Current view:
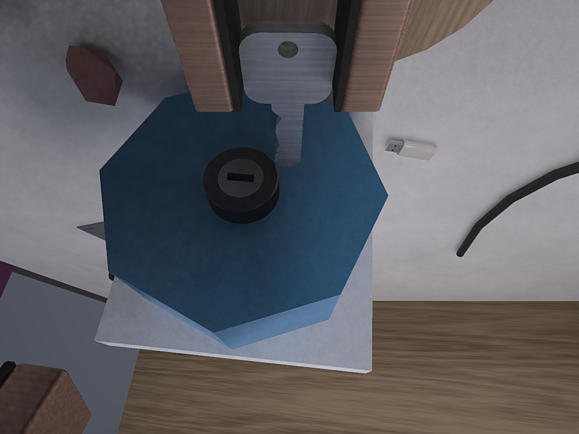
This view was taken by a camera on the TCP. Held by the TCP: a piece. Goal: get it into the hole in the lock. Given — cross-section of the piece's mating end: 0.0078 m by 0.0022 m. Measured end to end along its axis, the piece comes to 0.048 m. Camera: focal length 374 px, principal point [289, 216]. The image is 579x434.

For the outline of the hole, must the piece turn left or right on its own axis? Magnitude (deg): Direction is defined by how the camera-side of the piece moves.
left, 6°
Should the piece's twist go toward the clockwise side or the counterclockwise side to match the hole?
clockwise
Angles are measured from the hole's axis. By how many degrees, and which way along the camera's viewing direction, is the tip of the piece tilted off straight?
2° away from the camera
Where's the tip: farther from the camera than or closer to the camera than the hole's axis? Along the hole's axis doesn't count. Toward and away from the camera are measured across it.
farther
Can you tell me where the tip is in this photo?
[287, 164]
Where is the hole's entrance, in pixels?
[240, 177]
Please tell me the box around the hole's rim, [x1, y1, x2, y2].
[226, 172, 254, 182]
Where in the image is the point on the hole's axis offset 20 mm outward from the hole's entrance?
[231, 135]
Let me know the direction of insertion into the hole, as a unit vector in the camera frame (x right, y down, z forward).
[0.00, 0.44, 0.90]
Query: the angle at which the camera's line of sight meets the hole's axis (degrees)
33°
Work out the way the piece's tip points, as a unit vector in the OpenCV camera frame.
[-0.01, 0.41, 0.91]
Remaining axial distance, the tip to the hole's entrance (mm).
1.5 mm
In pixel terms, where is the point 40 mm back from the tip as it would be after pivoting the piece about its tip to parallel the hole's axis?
[285, 53]
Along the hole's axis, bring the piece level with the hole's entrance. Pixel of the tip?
[287, 166]
